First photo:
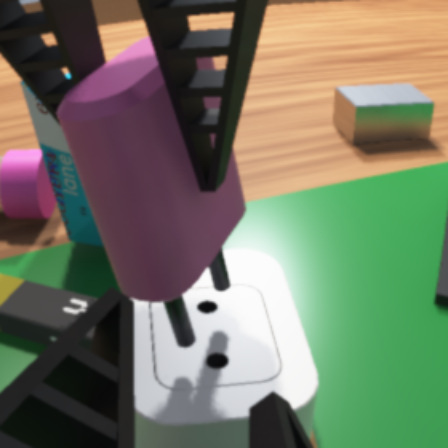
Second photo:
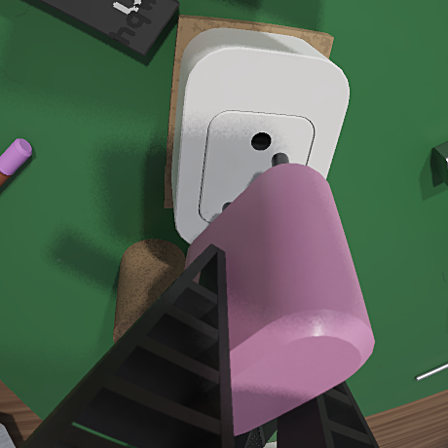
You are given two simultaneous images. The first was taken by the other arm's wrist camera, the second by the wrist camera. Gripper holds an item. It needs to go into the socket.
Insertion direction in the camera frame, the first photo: [0.03, 0.78, 0.63]
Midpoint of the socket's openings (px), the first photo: (212, 332)
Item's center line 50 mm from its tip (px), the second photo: (259, 342)
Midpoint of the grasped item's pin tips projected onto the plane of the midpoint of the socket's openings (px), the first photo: (206, 333)
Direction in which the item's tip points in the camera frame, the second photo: [-0.01, -0.63, 0.78]
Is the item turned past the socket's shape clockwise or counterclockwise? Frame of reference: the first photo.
clockwise
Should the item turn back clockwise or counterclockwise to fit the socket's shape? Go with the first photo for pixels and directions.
counterclockwise
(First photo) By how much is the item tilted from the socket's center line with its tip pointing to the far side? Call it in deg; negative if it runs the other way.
0
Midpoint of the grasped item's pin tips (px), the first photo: (205, 314)
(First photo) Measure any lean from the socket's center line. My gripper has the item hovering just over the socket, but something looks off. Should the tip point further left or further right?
Further left.
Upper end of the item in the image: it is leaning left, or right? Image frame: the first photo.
left
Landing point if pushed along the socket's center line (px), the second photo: (250, 172)
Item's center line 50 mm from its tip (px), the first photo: (148, 112)
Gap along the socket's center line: 5.7 mm
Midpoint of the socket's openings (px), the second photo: (255, 173)
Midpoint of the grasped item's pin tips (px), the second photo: (254, 184)
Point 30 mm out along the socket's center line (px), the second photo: (283, 246)
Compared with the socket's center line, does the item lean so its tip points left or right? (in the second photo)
Right
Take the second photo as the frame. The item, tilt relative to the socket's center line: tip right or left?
Right
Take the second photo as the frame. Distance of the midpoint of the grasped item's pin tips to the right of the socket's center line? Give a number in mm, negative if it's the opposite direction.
-1.2
